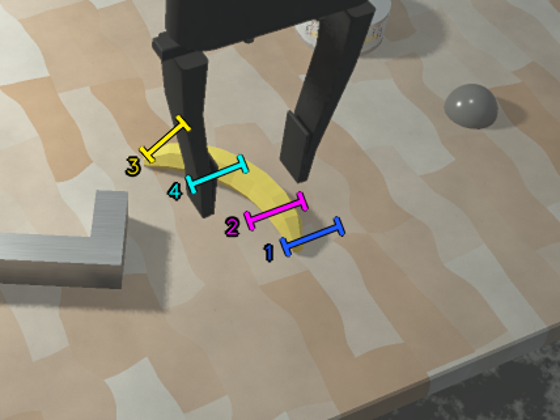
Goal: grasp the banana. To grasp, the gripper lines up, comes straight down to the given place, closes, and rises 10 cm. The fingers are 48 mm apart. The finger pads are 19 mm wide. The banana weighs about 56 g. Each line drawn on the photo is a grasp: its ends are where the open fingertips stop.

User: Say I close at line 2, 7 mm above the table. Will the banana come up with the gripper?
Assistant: Yes.
